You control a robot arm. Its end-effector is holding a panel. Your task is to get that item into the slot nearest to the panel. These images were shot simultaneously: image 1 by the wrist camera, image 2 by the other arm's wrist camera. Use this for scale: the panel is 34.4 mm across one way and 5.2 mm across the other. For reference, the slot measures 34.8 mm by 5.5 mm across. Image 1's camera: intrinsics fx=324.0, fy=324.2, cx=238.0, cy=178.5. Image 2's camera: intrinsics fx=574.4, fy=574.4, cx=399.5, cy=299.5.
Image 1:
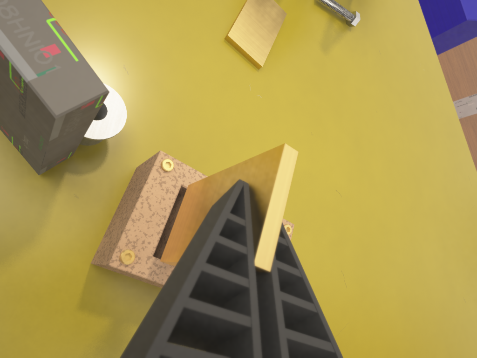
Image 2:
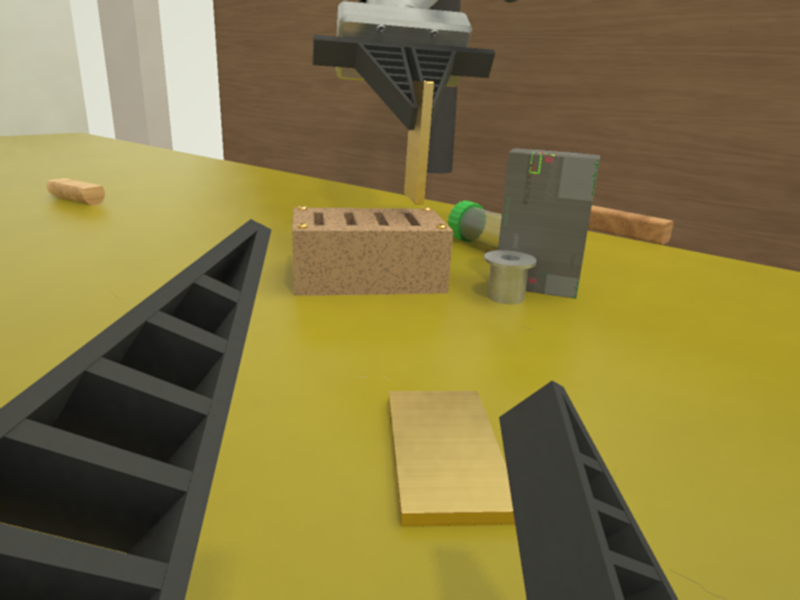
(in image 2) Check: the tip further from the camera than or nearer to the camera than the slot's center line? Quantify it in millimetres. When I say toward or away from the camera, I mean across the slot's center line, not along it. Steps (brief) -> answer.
Image 2: tip at [413, 199], slot at [411, 218]
Image 1: tip at [180, 223], slot at [173, 221]
Let g be the gap along the axis, d the offset away from image 2's camera, and s the offset to the right in image 2
s ≈ 0.6 mm
In image 2 it looks 11.5 mm out along the axis: 0.97 g + 0.23 d = 11.5
In image 1 it looks 2.5 mm out along the axis: 0.39 g - 0.65 d - 0.65 s = 2.5
Solving: g = 11.3 mm, d = 2.3 mm
Answer: 2.3 mm further

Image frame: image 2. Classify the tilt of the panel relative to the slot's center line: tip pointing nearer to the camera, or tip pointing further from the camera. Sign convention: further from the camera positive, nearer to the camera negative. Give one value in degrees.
-1

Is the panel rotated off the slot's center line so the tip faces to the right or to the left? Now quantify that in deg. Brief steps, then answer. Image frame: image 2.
Tip at [413, 199]
50 mm back along its center line: [420, 111]
If it were straight, that would be at [418, 111]
The difference has a component of 2.0 px to the right
At about 1.76 px/mm, that's 2.0 / 1.76 = 1.1 mm
Its back end leans asin(1.1 / 50) = 1° that way, so its tip points to the left
Answer: 1 degree left

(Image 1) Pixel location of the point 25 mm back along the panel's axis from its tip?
[206, 218]

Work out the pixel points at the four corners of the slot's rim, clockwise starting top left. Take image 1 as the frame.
[181, 185], [191, 190], [164, 260], [153, 256]

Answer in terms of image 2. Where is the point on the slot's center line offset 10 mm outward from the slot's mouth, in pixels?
[412, 201]

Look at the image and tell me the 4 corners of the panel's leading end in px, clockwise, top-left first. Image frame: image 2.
[404, 193], [412, 193], [423, 205], [415, 204]

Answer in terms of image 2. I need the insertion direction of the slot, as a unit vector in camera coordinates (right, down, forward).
[-0.04, 0.93, 0.36]

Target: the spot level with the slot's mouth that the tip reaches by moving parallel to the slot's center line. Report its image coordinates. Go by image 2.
[412, 217]

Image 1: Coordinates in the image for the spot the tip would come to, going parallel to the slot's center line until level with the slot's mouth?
[169, 225]

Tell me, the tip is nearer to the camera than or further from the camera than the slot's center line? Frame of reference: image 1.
nearer
